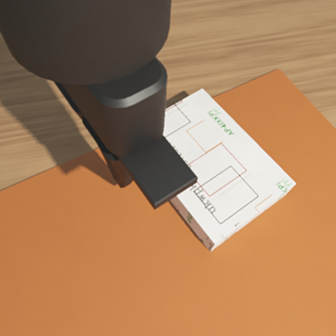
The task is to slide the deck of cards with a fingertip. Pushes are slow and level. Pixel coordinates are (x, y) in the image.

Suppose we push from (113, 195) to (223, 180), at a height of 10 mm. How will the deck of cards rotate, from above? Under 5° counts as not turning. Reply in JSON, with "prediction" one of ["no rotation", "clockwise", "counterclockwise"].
{"prediction": "counterclockwise"}
